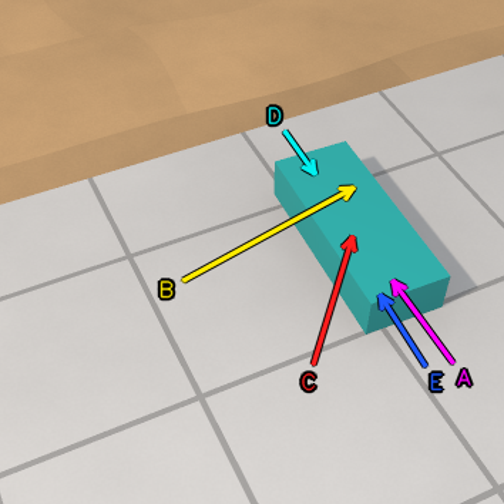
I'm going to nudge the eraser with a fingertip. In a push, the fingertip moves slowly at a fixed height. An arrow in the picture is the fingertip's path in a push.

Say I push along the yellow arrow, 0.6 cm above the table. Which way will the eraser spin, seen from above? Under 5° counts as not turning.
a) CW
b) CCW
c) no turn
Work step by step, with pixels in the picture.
The push goes from [184, 280] to [353, 188].
In the picture, it goes mostly right.
The center of mass is at [355, 231].
The push's line passes above the center of mass.
Pushing right, above the center of mass, turns it clockwise.
Answer: a
